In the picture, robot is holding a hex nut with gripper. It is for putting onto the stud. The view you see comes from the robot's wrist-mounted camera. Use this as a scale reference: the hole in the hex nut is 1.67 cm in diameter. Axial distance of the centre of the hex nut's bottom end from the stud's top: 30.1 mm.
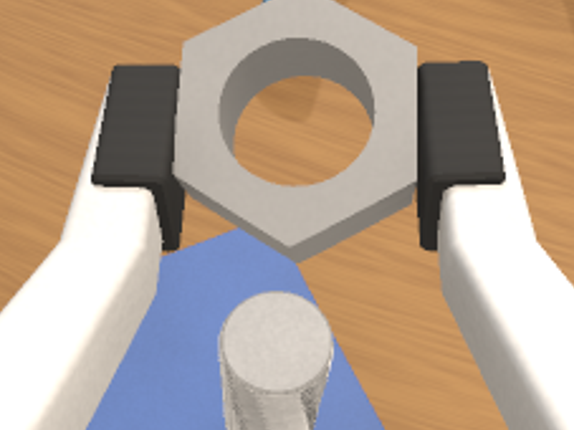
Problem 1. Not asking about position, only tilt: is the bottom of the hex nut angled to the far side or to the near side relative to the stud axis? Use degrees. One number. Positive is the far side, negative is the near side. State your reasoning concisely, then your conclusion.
Bottom at (303, 142)
10 mm back along its center line: (298, 119)
If it were straight, that would be at (307, 98)
The difference has a component of 20.1 px to the near side
At about 7.72 px/mm, that's 20.1 / 7.72 = 2.6 mm
Its upper end leans asin(2.6 / 10) = 15° that way, so its bottom points to the far side
So: 15
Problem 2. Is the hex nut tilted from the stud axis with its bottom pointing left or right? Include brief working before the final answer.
Bottom at (303, 142)
10 mm back along its center line: (298, 119)
If it were straight, that would be at (307, 98)
The difference has a component of 7.6 px left
At about 9.12 px/mm, that's 7.6 / 9.12 = 0.8 mm
Its upper end leans asin(0.8 / 10) = 5° that way, so its bottom points right
So: right
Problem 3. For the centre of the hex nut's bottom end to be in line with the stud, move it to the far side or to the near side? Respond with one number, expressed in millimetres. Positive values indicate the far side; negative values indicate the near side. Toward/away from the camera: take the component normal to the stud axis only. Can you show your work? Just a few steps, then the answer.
Bottom at (303, 142), stud at (276, 340)
Gap along the axis ≈ 30.1 mm
Pushed straight on, it lands at (293, 242)
Its miss has a component of 100.0 px to the far side
Scale that way ≈ 6.53 px/mm
Offset = 100.0 / 6.53 = 15.3 mm
So: -15.3
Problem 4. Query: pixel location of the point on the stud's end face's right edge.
(330, 345)
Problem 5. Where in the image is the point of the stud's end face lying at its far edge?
(281, 293)
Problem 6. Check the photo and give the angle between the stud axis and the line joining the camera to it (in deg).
18°
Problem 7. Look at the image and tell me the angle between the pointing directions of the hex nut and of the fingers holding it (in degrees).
65°
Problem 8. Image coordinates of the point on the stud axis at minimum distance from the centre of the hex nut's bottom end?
(283, 258)
